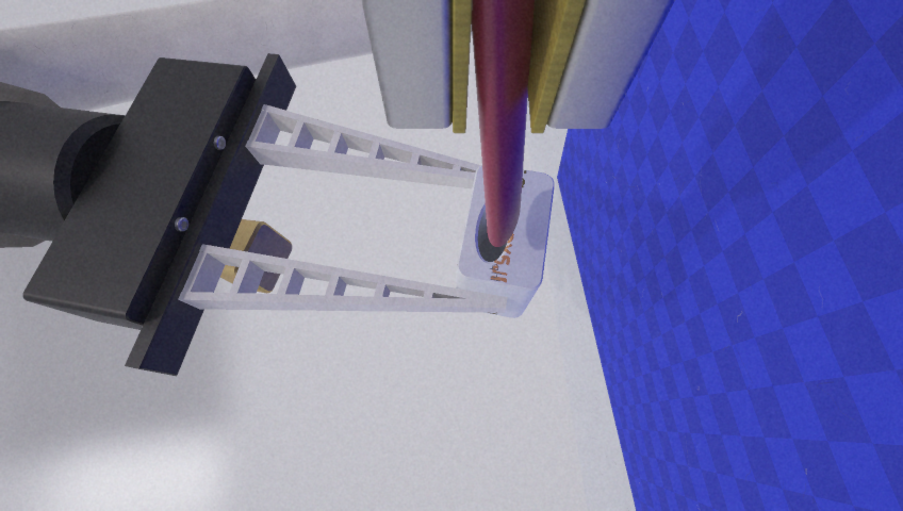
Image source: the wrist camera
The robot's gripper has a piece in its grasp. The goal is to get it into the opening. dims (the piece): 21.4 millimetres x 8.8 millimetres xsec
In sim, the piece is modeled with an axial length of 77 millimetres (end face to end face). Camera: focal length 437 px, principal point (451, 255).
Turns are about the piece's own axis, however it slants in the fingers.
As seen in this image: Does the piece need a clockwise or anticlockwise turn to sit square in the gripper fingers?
anticlockwise
